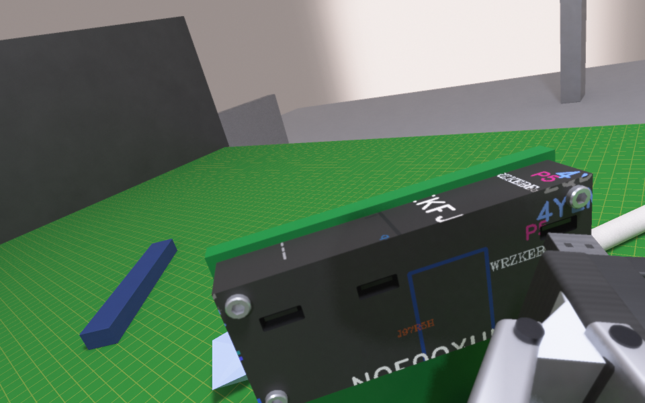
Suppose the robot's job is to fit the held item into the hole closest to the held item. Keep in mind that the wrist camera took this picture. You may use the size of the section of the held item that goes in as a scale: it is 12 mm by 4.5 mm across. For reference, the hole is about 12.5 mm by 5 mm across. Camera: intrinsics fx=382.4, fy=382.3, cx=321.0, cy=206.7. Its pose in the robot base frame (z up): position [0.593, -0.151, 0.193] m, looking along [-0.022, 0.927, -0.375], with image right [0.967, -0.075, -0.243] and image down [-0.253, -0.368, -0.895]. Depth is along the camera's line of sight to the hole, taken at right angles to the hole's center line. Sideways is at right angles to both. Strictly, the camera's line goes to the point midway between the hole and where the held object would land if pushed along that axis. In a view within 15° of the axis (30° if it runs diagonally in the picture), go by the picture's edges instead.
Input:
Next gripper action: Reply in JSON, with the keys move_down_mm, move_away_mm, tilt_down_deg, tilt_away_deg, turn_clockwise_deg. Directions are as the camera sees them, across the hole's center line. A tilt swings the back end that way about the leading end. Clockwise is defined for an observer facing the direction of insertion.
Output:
{"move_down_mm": -1.9, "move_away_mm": 2.5, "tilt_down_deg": -18, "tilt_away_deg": 10, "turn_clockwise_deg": -13}
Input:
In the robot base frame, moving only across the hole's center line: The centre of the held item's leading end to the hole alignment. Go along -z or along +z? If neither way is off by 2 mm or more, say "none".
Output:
none
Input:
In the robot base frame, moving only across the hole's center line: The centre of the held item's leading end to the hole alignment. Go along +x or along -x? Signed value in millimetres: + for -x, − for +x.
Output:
-3.2
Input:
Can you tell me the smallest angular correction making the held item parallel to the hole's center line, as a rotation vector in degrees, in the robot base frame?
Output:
[-7, -1, 19]
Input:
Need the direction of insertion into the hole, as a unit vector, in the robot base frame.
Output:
[-0.11, 0.99, 0.00]
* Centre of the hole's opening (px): (558, 227)
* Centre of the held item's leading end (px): (566, 239)
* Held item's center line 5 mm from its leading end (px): (574, 250)
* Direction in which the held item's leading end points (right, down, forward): [0.11, -0.52, 0.85]
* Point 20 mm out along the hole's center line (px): (617, 258)
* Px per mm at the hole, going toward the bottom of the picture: 3.4
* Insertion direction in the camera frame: [-0.18, -0.34, 0.92]
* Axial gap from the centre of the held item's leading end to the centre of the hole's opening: 7.0 mm
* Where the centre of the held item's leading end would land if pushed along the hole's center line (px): (549, 230)
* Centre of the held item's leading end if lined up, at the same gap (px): (577, 237)
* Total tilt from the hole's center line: 20°
